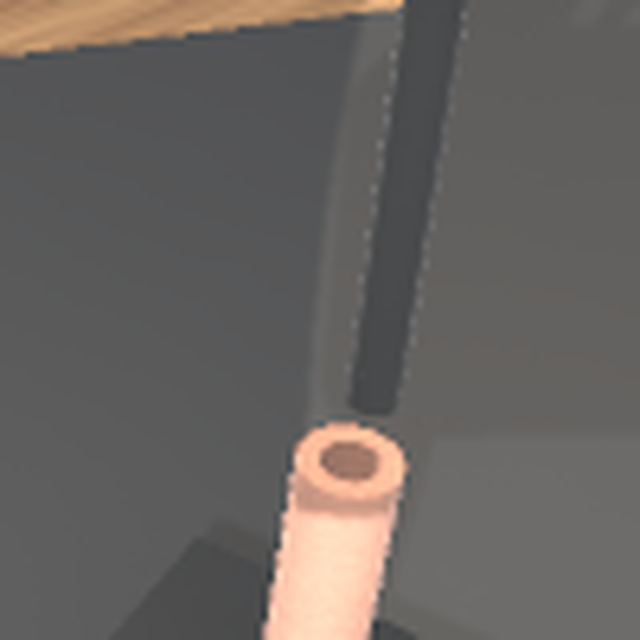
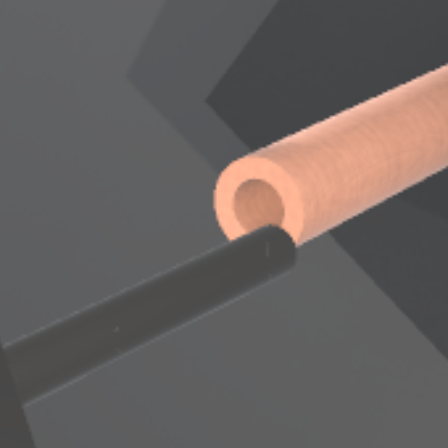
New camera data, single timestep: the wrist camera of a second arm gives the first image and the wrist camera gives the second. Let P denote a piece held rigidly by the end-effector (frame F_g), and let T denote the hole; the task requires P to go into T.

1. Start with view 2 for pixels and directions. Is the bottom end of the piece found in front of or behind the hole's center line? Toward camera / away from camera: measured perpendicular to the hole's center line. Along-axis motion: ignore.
in front
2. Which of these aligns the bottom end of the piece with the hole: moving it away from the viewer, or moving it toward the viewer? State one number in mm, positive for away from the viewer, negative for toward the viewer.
2
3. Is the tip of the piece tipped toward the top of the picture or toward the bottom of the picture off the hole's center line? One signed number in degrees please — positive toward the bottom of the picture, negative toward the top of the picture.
1
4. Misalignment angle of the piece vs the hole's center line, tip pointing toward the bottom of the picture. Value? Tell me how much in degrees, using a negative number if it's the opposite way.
1
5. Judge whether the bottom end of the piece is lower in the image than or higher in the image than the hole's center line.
lower
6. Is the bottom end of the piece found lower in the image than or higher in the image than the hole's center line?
lower
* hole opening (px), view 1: x=350, y=461
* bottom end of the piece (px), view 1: x=373, y=399
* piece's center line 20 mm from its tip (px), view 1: x=407, y=182
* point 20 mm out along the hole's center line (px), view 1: x=391, y=250
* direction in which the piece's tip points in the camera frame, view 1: [-0.01, 0.71, 0.70]
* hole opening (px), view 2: x=258, y=207
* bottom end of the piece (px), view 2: x=273, y=250
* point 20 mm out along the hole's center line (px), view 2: x=108, y=281
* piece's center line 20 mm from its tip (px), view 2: x=122, y=323
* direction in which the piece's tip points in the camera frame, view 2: [0.67, -0.33, 0.66]
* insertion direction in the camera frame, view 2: [0.68, -0.35, 0.65]
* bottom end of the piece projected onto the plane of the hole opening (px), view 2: x=295, y=239
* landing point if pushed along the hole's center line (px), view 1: x=366, y=430
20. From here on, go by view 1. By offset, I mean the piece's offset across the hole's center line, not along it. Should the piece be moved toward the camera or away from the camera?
toward the camera
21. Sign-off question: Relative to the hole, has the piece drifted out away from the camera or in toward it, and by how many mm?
Out away from the camera, 4 mm
